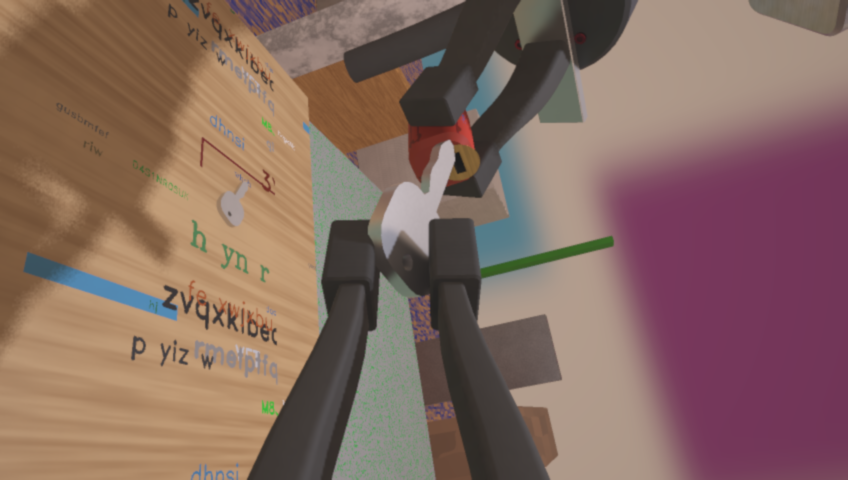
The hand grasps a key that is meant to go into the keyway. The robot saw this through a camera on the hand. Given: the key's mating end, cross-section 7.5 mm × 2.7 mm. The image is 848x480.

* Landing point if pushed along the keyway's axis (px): (445, 124)
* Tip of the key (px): (447, 143)
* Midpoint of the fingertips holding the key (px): (403, 246)
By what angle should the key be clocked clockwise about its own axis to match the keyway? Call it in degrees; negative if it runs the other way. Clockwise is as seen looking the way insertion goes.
9.2
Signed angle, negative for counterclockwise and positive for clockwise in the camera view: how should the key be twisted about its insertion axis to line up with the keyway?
9.2°
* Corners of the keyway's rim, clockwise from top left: (449, 154), (459, 151), (466, 171), (457, 174)
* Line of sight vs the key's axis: 41.1 degrees
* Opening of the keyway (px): (458, 163)
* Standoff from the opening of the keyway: 10.4 mm
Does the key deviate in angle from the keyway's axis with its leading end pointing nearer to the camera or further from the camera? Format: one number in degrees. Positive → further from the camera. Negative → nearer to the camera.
-4.0
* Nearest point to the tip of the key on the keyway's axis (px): (460, 183)
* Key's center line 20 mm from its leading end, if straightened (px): (451, 188)
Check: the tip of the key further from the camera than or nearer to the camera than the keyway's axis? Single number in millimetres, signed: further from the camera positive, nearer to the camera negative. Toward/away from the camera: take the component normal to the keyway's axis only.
-14.3
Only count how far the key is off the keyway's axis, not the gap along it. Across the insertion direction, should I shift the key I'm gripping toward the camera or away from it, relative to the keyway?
I should shift it away from the camera.
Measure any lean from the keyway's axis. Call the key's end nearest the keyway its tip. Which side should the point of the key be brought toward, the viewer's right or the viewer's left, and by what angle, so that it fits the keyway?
The viewer's left, 17.8°
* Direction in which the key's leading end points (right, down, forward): [0.27, -0.74, 0.62]
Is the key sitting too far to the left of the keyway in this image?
Yes
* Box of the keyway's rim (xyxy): [449, 151, 466, 174]
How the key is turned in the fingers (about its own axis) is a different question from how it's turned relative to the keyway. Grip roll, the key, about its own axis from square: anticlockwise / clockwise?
Anticlockwise
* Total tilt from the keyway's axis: 18.3 degrees
